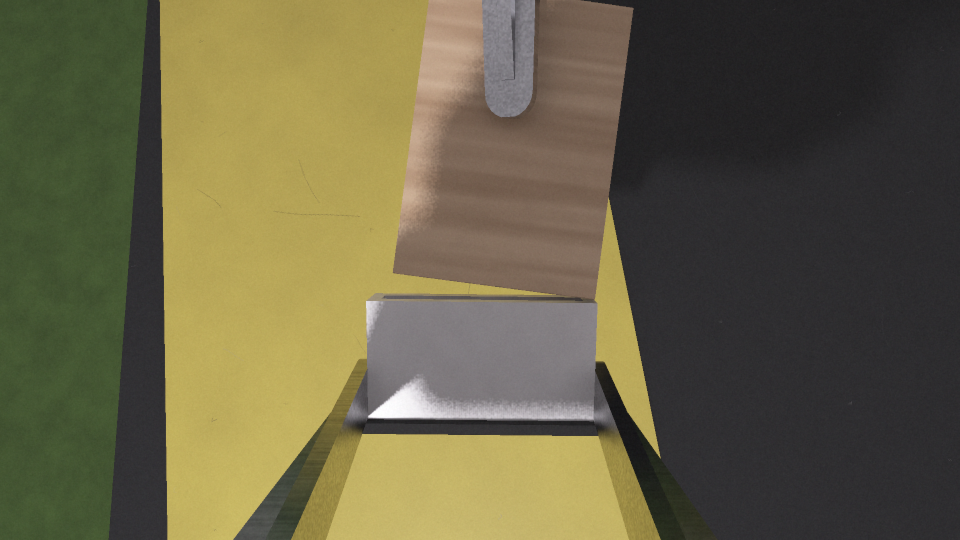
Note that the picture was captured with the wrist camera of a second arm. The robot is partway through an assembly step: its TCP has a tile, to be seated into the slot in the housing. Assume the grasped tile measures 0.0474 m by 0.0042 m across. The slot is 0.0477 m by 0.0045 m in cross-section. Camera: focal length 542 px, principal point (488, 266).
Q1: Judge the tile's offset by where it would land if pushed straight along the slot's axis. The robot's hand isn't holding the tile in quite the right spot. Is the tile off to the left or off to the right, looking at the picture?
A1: It's off to the right.
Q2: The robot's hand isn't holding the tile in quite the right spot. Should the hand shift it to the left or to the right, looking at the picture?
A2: It should shift it to the left.
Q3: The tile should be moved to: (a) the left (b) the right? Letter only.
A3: a
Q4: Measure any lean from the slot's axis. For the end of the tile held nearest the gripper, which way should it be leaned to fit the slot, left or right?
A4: left
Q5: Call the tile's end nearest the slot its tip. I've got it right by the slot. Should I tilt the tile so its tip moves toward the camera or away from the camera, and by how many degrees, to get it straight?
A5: Tip away from the camera, 7.1°
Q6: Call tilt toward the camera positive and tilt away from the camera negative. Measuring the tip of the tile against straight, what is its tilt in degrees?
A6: +7.1°
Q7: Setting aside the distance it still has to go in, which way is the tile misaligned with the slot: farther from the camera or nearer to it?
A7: Nearer
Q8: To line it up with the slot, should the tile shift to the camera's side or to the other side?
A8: the other side
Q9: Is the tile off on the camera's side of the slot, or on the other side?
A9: the camera's side
